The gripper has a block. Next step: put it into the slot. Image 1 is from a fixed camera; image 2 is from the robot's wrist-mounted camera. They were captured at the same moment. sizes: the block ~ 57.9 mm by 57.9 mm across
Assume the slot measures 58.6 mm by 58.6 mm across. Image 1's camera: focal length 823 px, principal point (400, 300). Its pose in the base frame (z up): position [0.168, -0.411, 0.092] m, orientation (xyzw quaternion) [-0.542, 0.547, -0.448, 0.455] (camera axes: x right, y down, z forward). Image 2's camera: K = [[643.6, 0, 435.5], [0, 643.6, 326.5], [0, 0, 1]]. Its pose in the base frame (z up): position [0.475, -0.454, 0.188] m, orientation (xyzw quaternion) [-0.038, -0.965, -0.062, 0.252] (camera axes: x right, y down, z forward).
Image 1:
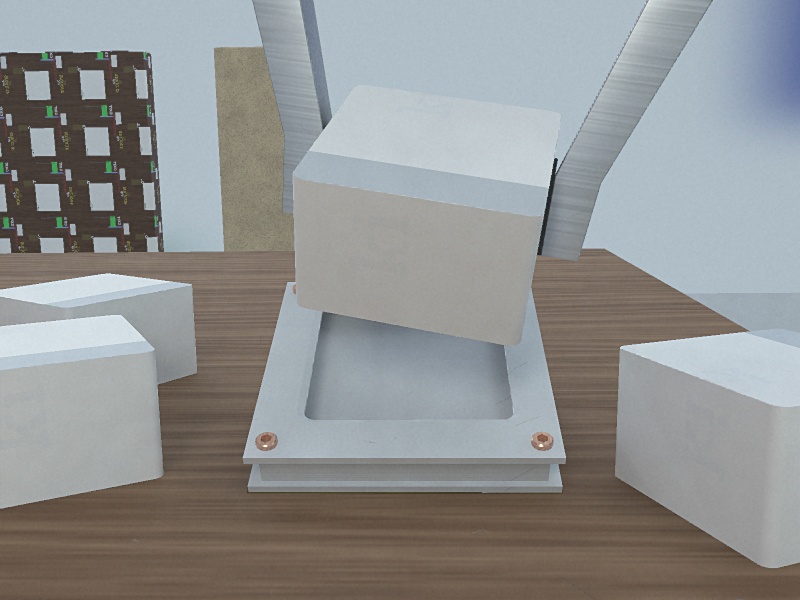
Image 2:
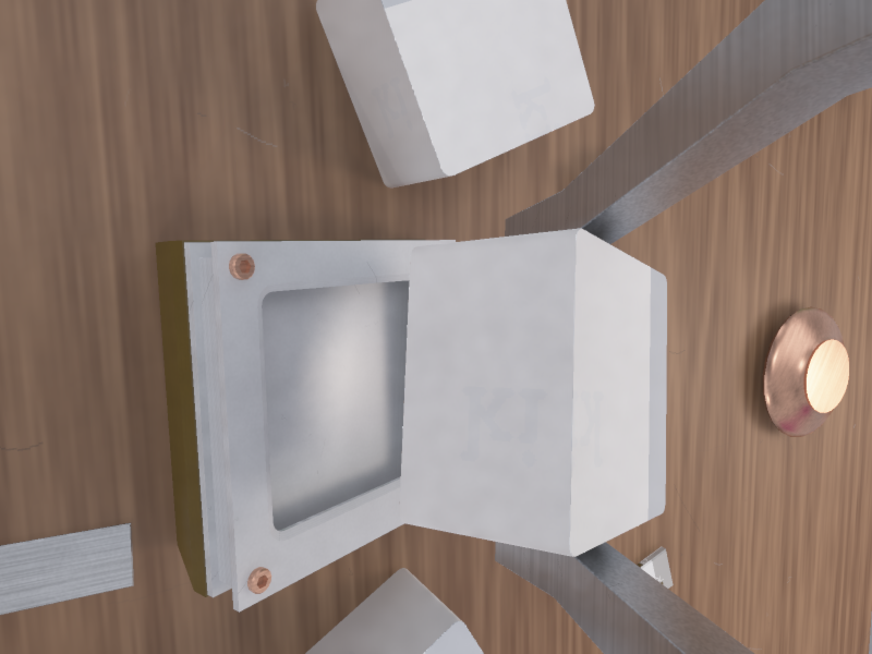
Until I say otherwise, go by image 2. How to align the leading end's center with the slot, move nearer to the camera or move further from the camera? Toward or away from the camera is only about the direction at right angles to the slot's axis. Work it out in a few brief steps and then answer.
Image 2: leading end at (477, 385), slot at (358, 393)
Image 1: leading end at (427, 264), slot at (409, 352)
Let g be the gap along the axis, d the offset away from image 2's camera, and s the offset downward in image 2
s ≈ -6.9 mm
In image 2 it looks 27.8 mm out along the axis: 0.72 g + 0.69 d + 0.02 s = 27.8
In image 1 it looks 24.3 mm out along the axis: 0.8 g - 0.58 d + 0.18 s = 24.3
Solving: g = 34.9 mm, d = 4.1 mm
Answer: nearer
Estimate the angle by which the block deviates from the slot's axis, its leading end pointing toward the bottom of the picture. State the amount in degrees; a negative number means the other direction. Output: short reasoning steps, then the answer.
Leading end at (477, 385)
30 mm back along its center line: (596, 389)
If it were straight, that would be at (593, 401)
The difference has a component of 12.1 px toward the top of the picture
At about 4.65 px/mm, that's 12.1 / 4.65 = 2.6 mm
Its tail end leans asin(2.6 / 30) = 5° that way, so its leading end points toward the bottom of the picture
Answer: 5
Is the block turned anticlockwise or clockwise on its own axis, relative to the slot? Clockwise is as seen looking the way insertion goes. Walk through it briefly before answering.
Across its leading end, its midline runs from (473, 506) to (481, 267)
Matched to the slot, that would run from (486, 500) to (468, 265)
So it's rolled about 12° clockwise
Answer: clockwise
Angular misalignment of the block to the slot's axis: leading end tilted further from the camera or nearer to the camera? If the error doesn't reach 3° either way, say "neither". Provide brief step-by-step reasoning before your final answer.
If it were straight, the block would be seen about 57° from end-on
It's seen about 59° from end-on
Its tail end leans 59 - 57 = 2° further from the camera, so its leading end points nearer to the camera
Answer: neither
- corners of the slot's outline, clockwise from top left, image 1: (323, 300), (498, 299), (514, 416), (302, 416)
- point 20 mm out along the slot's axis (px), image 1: (408, 297)
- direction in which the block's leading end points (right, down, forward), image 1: [-0.05, 0.80, 0.60]
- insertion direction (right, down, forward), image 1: [0.02, 0.83, 0.55]
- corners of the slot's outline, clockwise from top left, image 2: (263, 292), (424, 279), (428, 467), (276, 536)
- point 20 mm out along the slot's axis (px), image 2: (415, 403)
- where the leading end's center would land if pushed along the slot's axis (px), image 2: (372, 370)
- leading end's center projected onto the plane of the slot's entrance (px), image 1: (427, 363)
